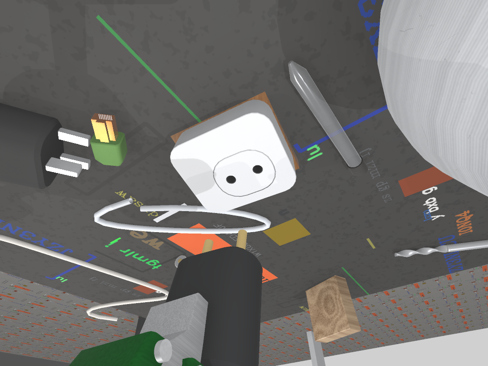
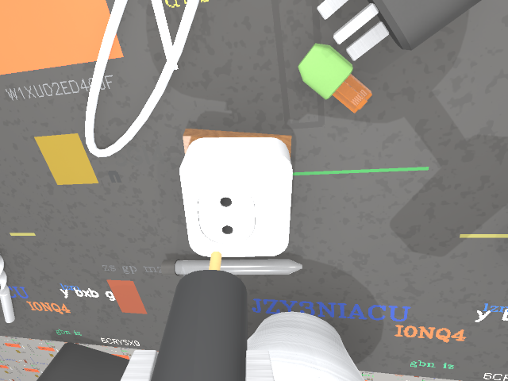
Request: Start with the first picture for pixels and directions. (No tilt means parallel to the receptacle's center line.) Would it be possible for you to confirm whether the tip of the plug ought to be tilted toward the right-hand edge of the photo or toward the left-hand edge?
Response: It ought to be tilted toward the left-hand edge.
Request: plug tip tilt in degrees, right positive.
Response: 2
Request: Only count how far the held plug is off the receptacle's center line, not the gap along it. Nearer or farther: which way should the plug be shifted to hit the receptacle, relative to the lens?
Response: Nearer
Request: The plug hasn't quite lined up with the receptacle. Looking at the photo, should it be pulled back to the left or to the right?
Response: It should be pulled back to the right.
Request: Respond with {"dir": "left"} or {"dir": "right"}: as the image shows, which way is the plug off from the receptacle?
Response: {"dir": "left"}
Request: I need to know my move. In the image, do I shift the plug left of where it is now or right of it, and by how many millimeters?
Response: Right of it, 5.9 mm
